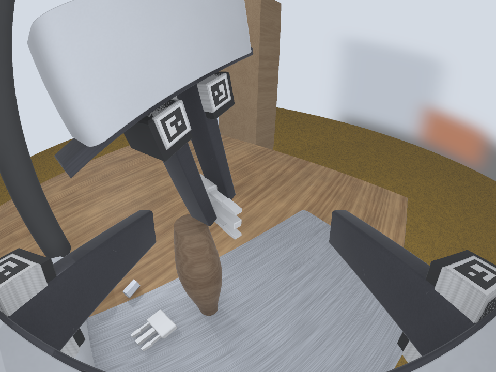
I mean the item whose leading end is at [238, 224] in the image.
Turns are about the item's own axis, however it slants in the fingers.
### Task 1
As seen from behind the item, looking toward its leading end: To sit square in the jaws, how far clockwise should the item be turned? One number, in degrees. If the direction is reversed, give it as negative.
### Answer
18

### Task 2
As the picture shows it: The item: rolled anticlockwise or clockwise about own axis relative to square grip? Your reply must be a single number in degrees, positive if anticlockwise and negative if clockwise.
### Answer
-18

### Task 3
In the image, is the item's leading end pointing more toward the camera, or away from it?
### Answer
toward

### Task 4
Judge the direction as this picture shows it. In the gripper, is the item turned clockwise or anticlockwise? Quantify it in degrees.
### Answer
clockwise, 18°
